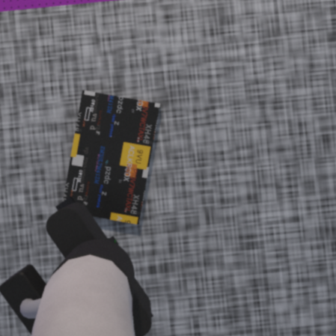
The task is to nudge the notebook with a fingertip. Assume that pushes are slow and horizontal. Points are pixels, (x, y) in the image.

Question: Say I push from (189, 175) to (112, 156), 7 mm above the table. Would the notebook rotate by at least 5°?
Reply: No
